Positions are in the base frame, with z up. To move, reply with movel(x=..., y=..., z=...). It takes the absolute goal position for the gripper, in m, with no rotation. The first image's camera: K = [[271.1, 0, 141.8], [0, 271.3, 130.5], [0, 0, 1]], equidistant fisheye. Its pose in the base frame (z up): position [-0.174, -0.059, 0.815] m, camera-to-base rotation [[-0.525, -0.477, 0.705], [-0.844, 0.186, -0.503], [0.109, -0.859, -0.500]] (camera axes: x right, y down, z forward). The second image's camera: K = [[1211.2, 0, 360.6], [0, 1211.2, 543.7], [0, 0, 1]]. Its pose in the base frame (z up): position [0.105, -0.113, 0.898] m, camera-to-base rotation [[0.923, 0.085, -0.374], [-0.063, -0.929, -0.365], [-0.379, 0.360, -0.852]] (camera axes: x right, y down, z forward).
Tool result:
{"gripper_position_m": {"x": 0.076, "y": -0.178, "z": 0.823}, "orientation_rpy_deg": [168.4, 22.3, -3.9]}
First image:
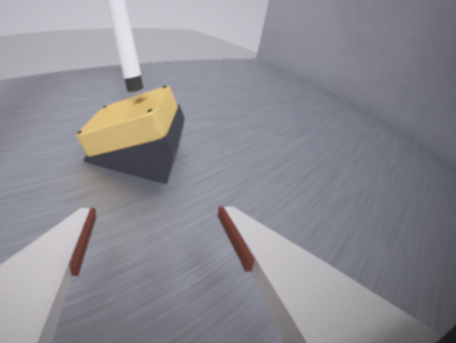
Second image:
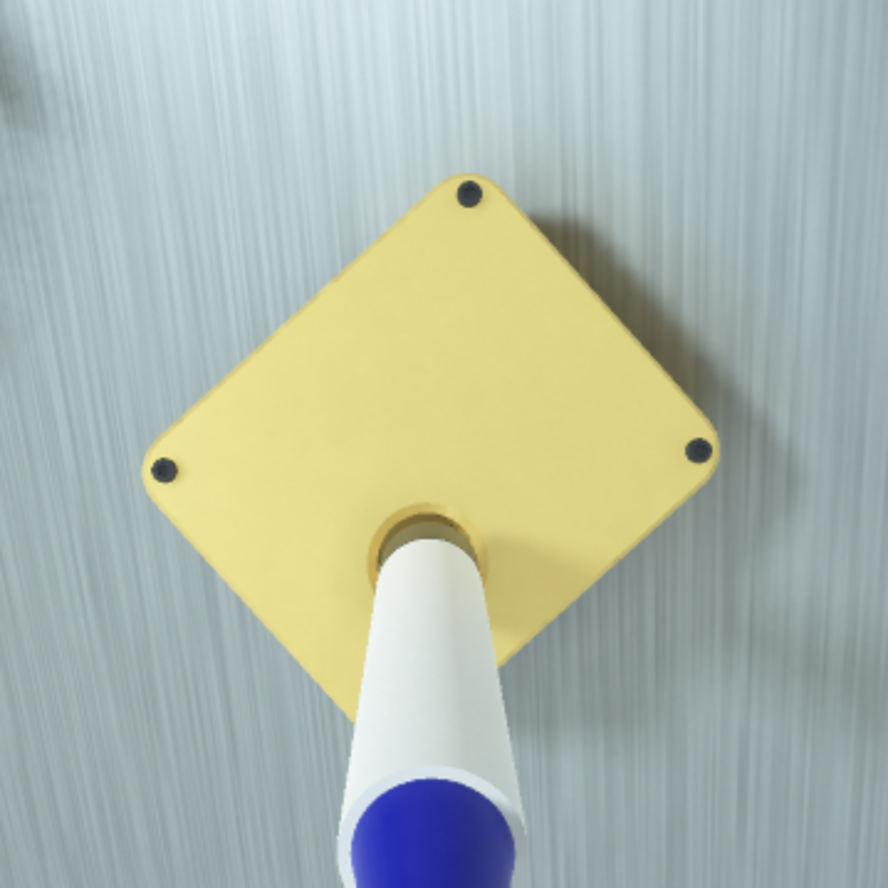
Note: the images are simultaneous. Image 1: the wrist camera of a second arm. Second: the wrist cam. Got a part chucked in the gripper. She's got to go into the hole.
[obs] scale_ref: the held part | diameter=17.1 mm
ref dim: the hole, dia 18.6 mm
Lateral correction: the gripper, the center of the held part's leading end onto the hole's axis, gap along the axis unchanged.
movel(x=0.076, y=-0.178, z=0.823)
